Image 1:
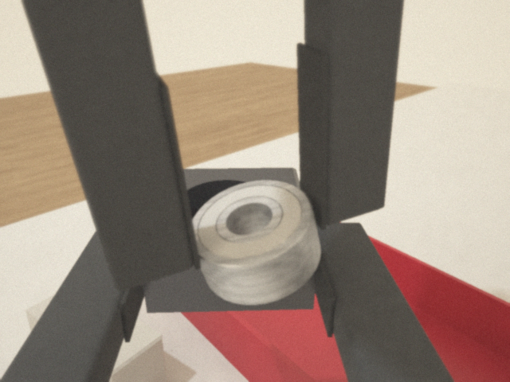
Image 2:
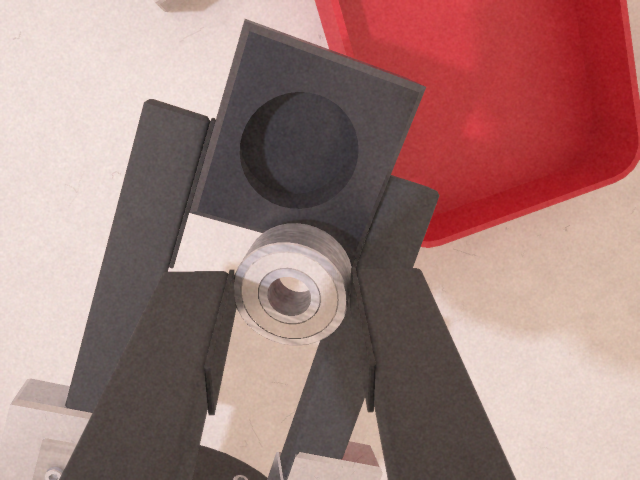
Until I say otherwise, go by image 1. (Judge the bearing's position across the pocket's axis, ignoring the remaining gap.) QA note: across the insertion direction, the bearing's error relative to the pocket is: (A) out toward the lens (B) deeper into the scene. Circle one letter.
A
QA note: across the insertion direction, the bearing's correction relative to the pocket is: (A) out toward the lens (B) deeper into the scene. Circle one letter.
B
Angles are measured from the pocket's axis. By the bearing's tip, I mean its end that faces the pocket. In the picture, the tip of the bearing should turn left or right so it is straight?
left
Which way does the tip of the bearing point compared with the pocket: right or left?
Right
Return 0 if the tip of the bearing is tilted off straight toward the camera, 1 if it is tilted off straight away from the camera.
1
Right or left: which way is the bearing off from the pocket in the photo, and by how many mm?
Right, 8.1 mm
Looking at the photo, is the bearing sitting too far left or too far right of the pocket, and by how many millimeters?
Too far right, 8.1 mm
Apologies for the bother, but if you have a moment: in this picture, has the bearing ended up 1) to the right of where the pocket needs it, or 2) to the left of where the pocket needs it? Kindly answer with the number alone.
1
